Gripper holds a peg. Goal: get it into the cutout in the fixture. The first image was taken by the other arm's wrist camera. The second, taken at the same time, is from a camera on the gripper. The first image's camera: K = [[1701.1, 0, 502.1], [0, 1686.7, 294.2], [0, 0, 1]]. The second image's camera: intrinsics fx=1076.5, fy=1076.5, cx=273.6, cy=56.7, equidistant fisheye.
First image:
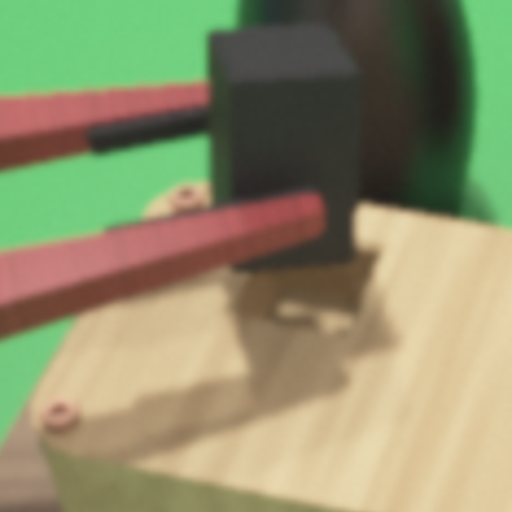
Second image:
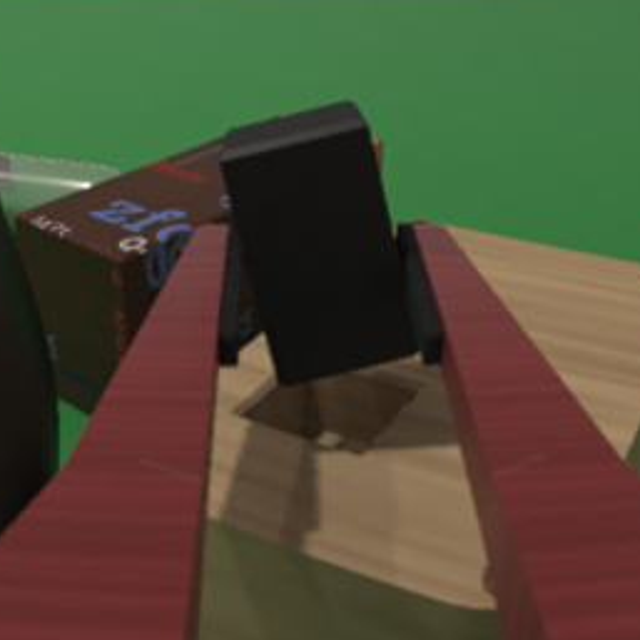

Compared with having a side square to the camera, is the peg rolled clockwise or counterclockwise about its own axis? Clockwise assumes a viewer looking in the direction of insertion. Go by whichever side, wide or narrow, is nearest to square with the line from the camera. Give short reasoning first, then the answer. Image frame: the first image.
Across its bottom, its midline runs from [226, 247] to [335, 238]
Square to the camera, that would run from [225, 242] to [336, 243]
So it's rolled about 12° counterclockwise
Final answer: counterclockwise
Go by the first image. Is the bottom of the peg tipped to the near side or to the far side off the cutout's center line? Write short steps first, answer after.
Bottom at [281, 242]
20 mm back along its center line: [282, 114]
If it were straight, that would be at [264, 135]
The difference has a component of 23.5 px to the far side
At about 4.68 px/mm, that's 23.5 / 4.68 = 5.0 mm
Its top leans asin(5.0 / 20) = 14° that way, so its bottom points to the near side
Final answer: near side
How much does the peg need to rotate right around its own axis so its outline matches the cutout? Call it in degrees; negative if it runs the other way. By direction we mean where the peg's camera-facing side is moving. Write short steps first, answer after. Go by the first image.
Across its bottom, its midline runs from [226, 247] to [335, 238]
Matched to the cutout, that would run from [229, 233] to [333, 252]
So it's rolled about 33° right
Final answer: -33
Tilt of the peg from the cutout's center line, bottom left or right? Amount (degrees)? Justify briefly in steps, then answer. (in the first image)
Bottom at [281, 242]
20 mm back along its center line: [282, 114]
If it were straight, that would be at [264, 135]
The difference has a component of 21.0 px right
At about 7.46 px/mm, that's 21.0 / 7.46 = 2.8 mm
Its top leans asin(2.8 / 20) = 8° that way, so its bottom points left
Final answer: left, 8°
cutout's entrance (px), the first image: [306, 278]
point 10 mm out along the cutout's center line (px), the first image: [298, 229]
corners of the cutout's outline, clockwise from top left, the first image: [270, 228], [381, 247], [344, 331], [227, 310]
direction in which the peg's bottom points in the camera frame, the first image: [-0.07, 0.87, 0.49]
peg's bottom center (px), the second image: [345, 349]
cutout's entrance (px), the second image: [330, 399]
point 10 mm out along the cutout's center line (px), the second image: [332, 334]
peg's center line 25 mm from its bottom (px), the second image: [299, 162]
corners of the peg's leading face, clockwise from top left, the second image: [284, 342], [398, 314], [414, 356], [286, 387]
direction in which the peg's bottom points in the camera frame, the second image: [0.24, 0.97, 0.09]
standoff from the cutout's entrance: 9.5 mm
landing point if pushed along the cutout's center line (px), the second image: [343, 410]
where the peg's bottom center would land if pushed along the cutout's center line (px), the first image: [288, 289]
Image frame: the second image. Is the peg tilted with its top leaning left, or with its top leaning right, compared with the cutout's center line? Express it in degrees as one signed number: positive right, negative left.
-14
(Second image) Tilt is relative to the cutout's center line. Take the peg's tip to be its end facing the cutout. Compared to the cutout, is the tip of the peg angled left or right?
Right.
